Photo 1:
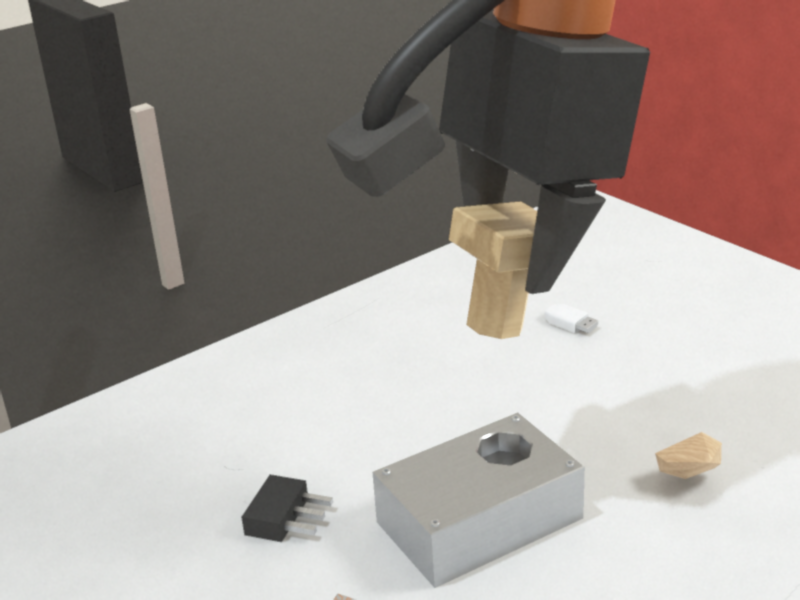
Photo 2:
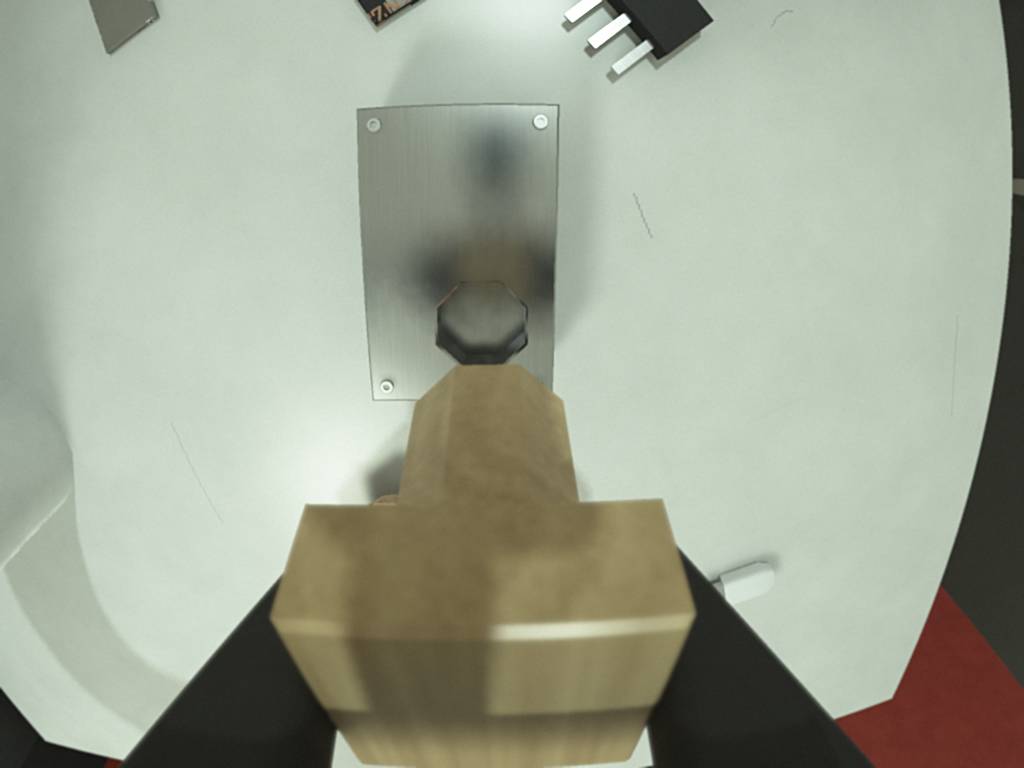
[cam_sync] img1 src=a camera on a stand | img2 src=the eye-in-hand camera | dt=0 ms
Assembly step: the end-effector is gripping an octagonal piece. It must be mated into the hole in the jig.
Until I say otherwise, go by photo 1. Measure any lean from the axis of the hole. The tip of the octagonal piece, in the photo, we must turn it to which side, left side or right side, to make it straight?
right
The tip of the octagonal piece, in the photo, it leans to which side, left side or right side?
left
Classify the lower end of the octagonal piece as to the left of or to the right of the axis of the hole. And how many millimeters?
3.9 mm left
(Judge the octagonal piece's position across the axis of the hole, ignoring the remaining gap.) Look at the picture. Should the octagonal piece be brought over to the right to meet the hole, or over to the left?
right
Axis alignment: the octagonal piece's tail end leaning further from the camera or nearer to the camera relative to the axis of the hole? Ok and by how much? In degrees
7° further
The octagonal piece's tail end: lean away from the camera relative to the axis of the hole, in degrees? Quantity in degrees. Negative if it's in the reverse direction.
7
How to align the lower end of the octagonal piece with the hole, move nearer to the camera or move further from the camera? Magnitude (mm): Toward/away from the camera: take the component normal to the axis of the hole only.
1.4 mm nearer
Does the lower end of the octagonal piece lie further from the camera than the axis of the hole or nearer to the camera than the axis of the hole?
Further
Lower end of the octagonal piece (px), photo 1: [494, 326]
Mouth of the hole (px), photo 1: [504, 447]
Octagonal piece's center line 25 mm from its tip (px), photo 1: [502, 280]
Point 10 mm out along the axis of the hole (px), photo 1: [504, 432]
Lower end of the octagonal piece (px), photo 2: [489, 426]
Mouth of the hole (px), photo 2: [481, 326]
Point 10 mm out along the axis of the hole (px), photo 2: [480, 336]
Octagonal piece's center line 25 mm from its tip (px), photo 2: [488, 524]
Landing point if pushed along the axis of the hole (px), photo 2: [492, 318]
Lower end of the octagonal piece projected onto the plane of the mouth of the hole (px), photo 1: [496, 446]
